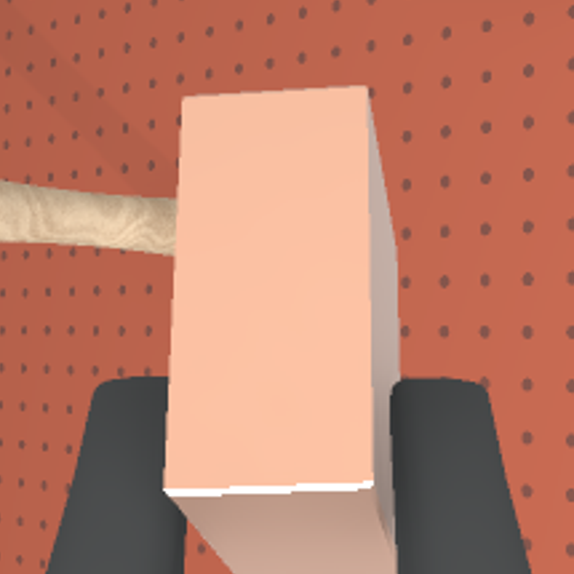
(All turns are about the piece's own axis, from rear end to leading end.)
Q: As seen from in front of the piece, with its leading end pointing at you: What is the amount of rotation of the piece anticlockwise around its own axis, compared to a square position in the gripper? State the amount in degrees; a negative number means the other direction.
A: -8
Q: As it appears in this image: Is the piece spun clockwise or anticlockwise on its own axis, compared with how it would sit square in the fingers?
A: anticlockwise
